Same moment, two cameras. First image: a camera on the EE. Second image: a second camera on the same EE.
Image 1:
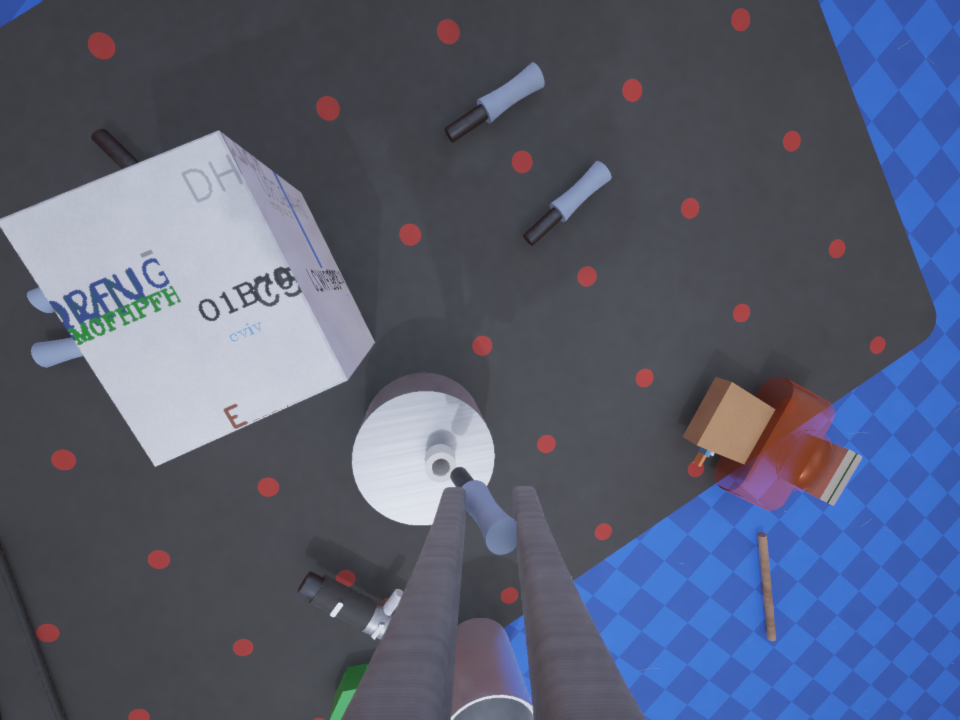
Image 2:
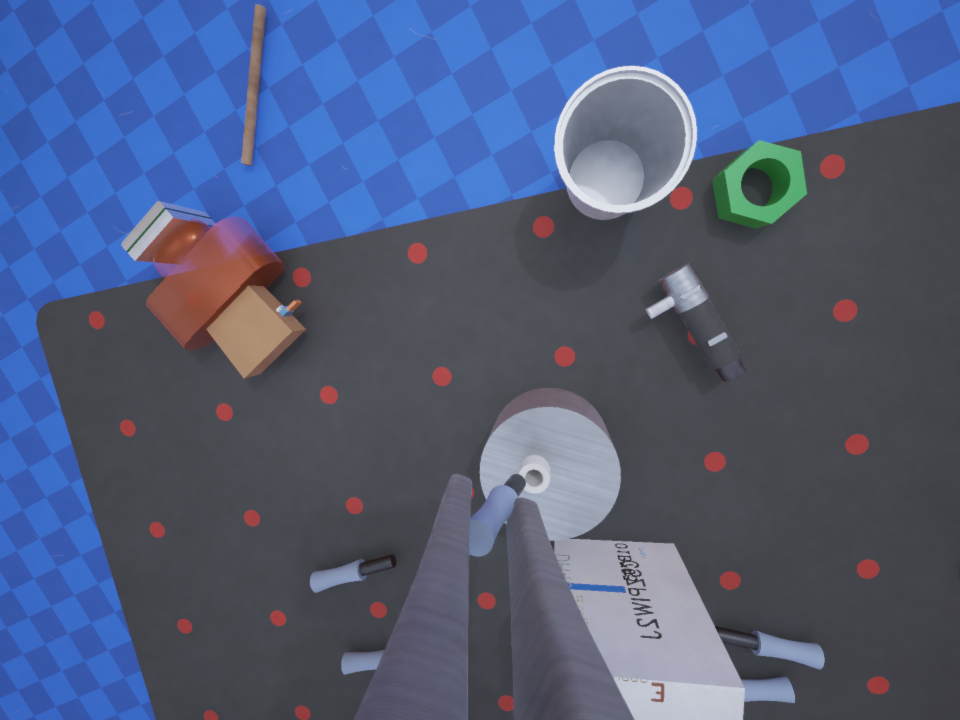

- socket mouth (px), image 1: [441, 467]
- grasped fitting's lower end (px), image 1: [458, 474]
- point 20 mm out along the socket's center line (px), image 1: [444, 492]
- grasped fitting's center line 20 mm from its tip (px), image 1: [477, 499]
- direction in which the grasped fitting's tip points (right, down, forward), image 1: [-0.33, -0.14, 0.93]
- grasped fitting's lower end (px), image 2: [517, 482]
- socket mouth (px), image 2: [533, 478]
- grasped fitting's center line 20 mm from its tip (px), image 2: [500, 504]
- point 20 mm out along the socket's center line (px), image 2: [531, 503]
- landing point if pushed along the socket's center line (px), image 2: [519, 473]
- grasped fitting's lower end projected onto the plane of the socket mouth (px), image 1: [456, 465]

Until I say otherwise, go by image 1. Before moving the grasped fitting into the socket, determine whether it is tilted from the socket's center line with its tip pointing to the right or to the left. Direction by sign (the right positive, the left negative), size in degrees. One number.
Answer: -11

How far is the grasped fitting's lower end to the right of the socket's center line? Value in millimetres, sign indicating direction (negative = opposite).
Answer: +5.5
